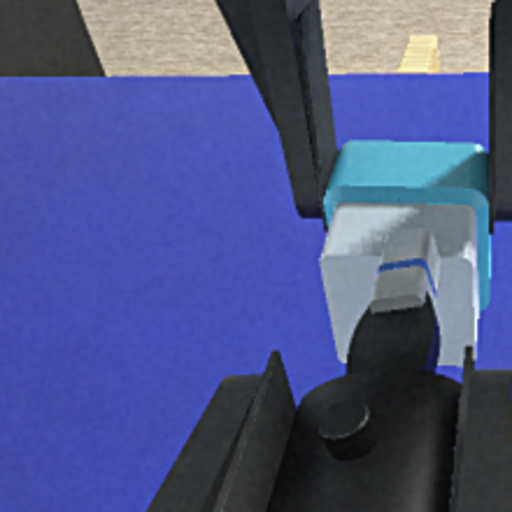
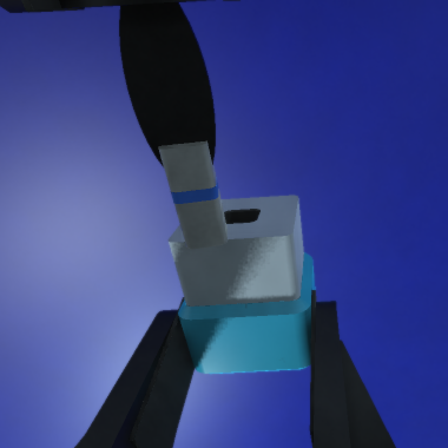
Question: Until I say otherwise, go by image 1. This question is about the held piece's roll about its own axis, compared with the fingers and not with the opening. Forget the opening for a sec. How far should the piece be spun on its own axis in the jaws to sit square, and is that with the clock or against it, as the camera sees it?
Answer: 8 degrees with the clock

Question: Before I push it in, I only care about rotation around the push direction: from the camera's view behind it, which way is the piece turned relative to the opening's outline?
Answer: Counterclockwise

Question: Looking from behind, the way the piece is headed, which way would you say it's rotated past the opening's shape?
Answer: Counterclockwise.

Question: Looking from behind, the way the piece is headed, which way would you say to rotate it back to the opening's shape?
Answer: Clockwise.

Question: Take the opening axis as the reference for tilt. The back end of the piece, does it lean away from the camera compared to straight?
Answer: No

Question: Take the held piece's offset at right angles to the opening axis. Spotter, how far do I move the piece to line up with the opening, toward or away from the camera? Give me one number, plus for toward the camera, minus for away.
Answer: -10.7 mm

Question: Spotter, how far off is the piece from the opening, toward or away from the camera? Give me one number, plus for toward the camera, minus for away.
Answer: +10.7 mm

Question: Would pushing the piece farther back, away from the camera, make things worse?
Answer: No
